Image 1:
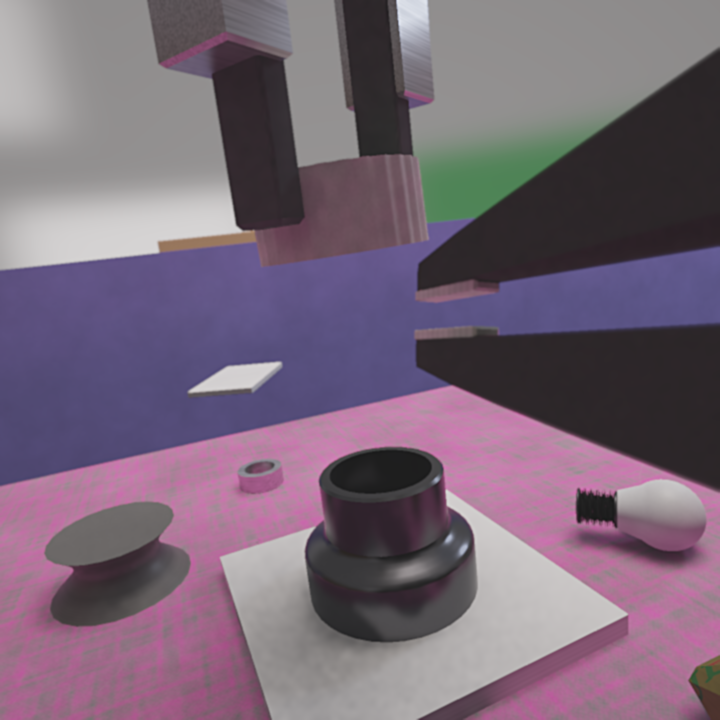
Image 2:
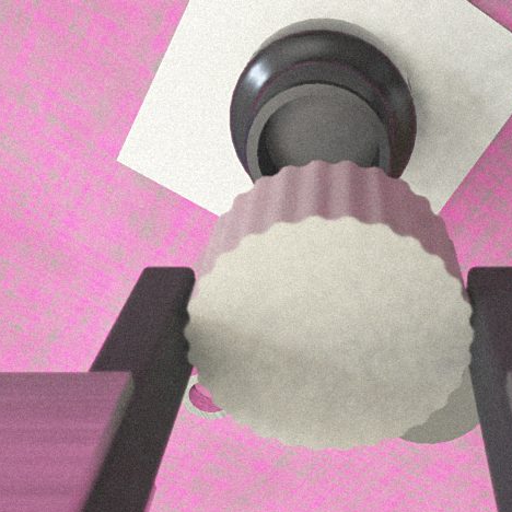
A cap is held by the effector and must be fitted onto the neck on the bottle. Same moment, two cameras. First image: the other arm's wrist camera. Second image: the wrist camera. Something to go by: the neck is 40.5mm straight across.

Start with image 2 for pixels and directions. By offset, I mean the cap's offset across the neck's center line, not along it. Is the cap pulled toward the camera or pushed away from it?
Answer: pulled

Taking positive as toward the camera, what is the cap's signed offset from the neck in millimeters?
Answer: +1.8 mm

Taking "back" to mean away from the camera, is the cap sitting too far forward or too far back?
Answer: too far forward

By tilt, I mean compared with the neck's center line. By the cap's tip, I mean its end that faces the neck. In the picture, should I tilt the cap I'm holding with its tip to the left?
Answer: No

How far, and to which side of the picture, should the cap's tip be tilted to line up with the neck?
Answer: 2° to the right

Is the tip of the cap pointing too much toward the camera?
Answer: Yes

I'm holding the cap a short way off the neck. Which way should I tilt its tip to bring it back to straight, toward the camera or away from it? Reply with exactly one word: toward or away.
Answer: away

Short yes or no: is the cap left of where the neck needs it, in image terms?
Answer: No

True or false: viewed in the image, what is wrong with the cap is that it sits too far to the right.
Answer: True
